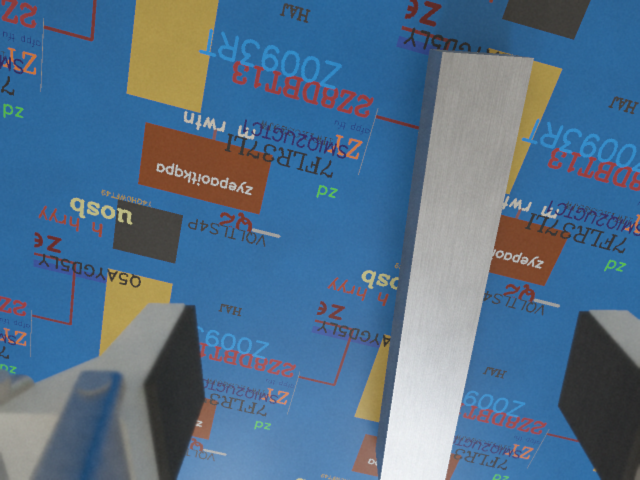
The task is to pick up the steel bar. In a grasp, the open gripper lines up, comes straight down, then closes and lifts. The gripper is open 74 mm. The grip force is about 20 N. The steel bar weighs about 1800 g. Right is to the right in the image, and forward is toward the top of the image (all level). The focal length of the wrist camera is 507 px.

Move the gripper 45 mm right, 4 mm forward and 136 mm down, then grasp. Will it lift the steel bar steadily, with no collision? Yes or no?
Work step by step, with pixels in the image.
Open fingertips: [374, 166] and [542, 167]
Their height above the table: 15 mm
Way in: clear.
The fingers overlap it by 15 mm from their tips.
Width at the pads: 35 mm
Once gripped, the pads press on it head-on.
Weight: about 1800 g
Center of mass: [436, 298], 67 mm horizontally from the middle of where it's gripped
That's more twist than the pads can resist.
Answer: No

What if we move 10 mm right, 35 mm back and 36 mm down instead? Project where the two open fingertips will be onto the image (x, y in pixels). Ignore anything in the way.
[275, 382] and [528, 387]

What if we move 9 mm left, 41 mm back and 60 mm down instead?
[228, 350] and [444, 354]

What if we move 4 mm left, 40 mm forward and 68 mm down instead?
[232, 107] and [482, 108]

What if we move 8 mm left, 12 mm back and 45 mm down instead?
[215, 294] and [466, 298]

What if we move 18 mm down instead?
[219, 308] and [534, 313]

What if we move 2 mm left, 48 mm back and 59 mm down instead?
[250, 367] and [464, 371]
